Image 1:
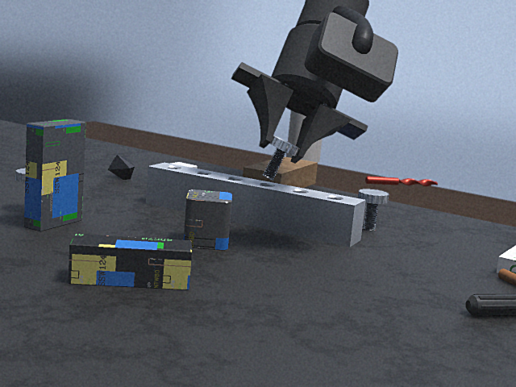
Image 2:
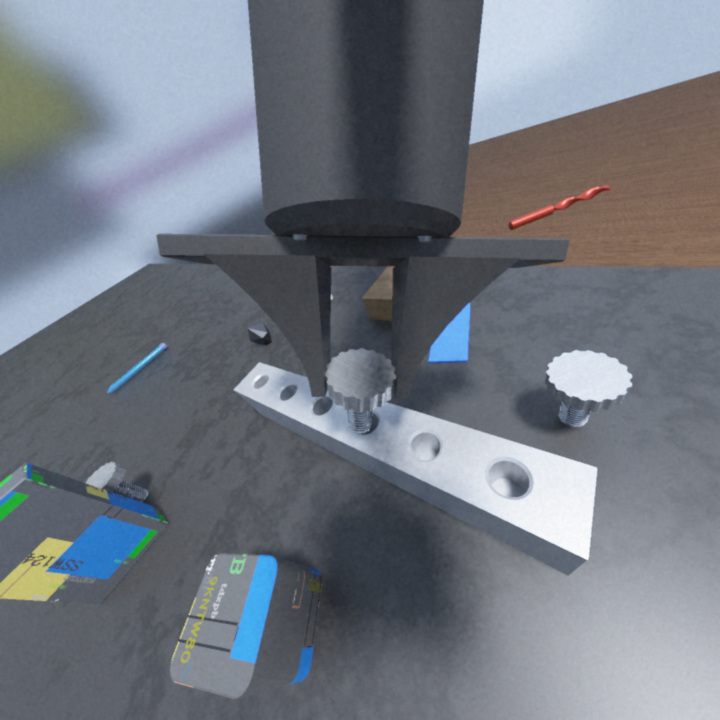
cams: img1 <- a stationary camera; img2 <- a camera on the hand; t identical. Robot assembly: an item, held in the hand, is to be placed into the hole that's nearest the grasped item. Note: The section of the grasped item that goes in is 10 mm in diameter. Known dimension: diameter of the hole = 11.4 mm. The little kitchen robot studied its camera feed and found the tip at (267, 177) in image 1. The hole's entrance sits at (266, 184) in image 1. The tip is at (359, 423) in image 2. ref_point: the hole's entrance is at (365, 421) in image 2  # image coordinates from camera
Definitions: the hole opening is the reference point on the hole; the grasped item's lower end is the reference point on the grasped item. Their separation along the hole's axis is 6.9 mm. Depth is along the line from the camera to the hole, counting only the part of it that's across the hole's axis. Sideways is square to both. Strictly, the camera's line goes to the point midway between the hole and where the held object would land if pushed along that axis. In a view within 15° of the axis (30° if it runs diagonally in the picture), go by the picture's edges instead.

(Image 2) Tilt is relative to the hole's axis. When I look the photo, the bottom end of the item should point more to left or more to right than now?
right

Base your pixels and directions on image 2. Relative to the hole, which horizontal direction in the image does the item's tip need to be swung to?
Right

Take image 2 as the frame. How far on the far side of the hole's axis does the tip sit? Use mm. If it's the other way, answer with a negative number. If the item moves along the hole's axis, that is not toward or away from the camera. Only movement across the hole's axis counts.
-4.4
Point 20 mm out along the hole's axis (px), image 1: (268, 159)
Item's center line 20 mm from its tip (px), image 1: (279, 154)
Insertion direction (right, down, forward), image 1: [-0.09, 0.97, 0.21]
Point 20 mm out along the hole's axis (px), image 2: (348, 395)
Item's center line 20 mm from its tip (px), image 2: (360, 392)
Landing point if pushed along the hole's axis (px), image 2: (365, 431)
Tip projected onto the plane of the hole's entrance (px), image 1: (267, 186)

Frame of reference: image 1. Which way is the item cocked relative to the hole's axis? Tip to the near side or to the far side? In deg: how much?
5.5 degrees to the near side

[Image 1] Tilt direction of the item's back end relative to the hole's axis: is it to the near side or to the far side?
Far side
